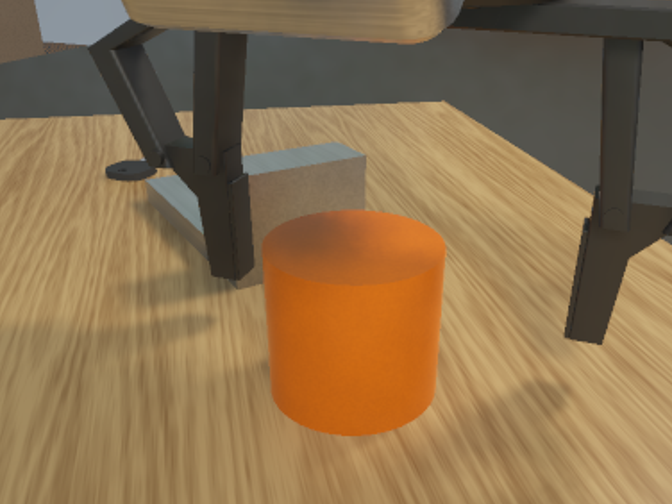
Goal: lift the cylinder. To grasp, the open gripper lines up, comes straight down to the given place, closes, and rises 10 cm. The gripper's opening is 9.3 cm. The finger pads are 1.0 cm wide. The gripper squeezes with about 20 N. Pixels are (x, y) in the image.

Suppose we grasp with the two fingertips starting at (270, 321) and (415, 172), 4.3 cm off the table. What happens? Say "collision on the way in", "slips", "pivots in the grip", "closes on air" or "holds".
closes on air
